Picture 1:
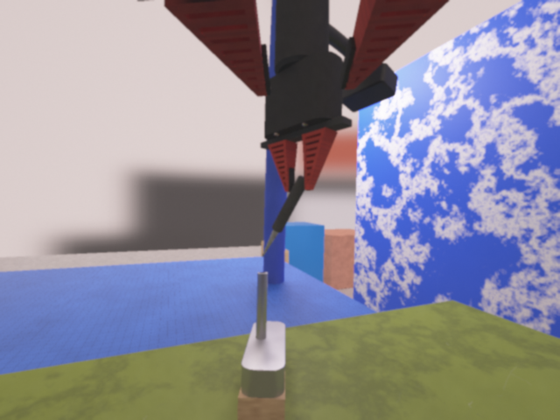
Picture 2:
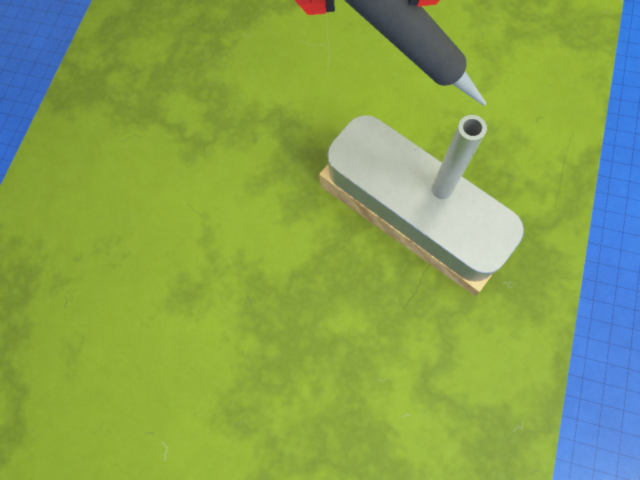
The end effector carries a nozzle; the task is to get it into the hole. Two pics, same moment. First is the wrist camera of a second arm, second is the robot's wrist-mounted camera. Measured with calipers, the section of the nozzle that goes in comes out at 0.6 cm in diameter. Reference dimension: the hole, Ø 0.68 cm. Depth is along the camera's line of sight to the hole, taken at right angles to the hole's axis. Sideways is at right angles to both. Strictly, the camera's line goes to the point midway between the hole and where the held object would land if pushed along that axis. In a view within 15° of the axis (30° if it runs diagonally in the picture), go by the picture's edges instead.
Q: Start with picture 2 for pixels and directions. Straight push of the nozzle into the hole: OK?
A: No. Swing the nozzle's tail end 24° to the right and 23° away from the viewer, pivoting on its tip. Move the nozzle 0.8 mm toward the viewer. Then guide it straight in.
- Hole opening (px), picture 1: [262, 272]
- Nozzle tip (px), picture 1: [262, 256]
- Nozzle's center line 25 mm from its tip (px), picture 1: [273, 235]
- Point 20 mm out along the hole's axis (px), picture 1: [263, 251]
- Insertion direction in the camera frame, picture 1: [-0.02, 1.00, -0.04]
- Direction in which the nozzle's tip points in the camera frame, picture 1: [-0.44, 0.84, 0.31]
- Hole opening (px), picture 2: [472, 127]
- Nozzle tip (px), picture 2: [484, 103]
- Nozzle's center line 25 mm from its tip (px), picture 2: [457, 76]
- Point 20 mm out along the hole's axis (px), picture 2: [487, 97]
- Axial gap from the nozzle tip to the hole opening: 15.0 mm
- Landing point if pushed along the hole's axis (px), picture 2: [473, 125]
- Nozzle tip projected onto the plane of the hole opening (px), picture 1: [261, 272]
